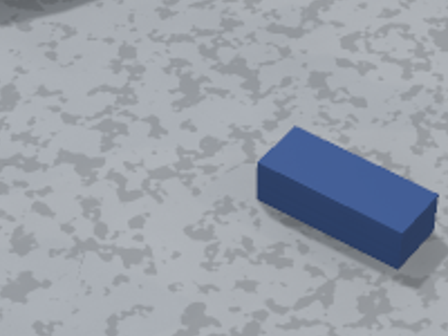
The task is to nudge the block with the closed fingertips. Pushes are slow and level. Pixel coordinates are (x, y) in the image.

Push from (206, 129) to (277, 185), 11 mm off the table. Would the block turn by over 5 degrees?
Yes
